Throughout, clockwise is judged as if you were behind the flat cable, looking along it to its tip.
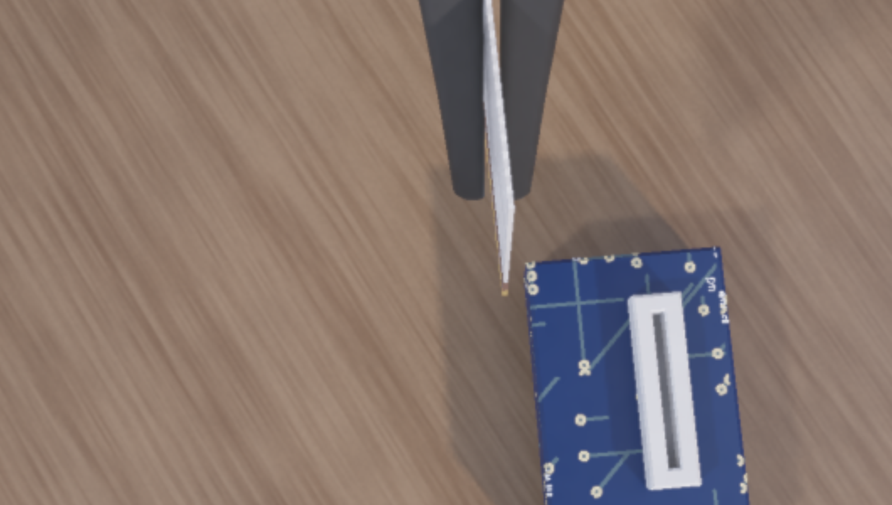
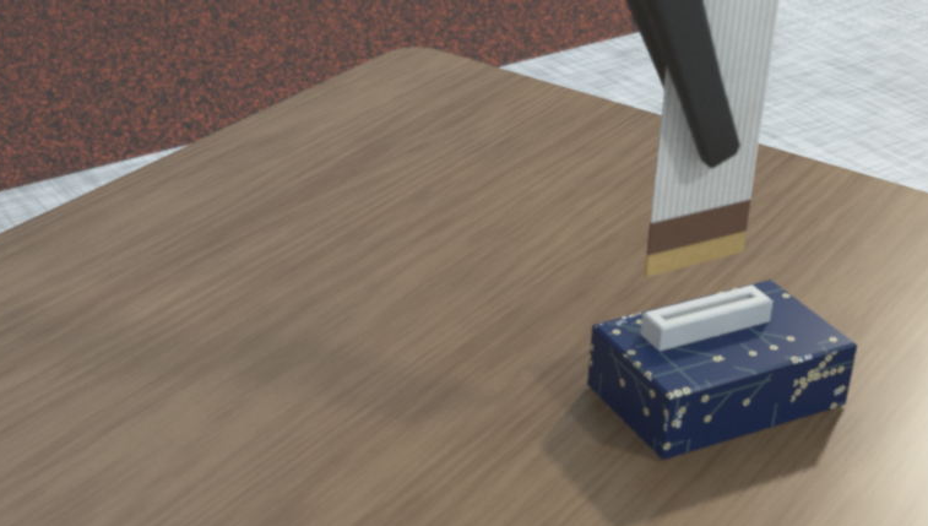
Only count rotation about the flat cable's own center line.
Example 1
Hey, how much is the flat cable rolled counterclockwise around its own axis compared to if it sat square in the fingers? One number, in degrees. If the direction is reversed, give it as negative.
6
